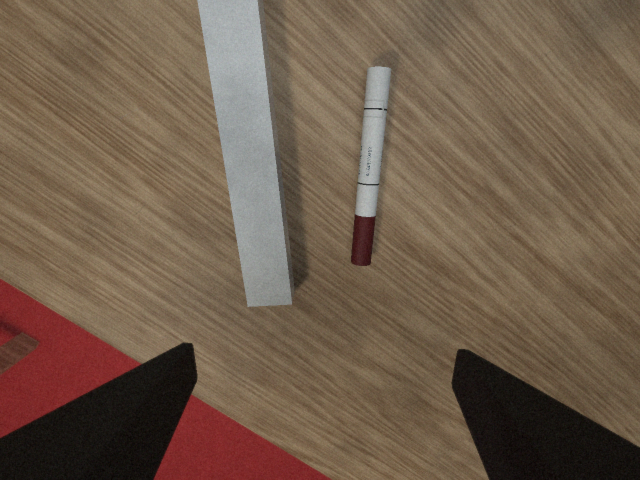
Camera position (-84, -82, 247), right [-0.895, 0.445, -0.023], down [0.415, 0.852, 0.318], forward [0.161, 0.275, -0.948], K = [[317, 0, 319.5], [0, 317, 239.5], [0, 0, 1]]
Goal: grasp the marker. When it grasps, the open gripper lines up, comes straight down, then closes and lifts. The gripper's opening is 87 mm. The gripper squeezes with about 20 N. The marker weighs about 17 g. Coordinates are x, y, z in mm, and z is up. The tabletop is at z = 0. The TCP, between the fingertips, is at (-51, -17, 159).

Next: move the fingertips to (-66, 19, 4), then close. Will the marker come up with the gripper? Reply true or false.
true
